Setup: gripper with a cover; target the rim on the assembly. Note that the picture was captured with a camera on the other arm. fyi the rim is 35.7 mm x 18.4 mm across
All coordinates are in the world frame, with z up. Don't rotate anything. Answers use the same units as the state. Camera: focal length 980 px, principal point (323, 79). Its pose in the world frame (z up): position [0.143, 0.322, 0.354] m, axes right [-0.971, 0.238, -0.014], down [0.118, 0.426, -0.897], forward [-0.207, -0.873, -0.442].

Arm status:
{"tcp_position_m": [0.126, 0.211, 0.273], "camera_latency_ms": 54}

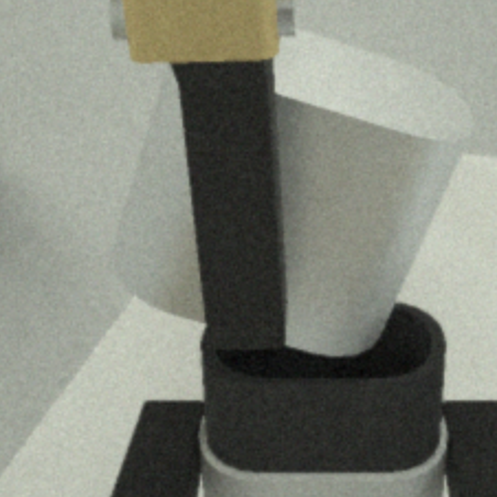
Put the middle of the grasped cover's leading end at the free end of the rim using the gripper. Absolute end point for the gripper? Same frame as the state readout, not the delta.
[0.116, 0.214, 0.263]
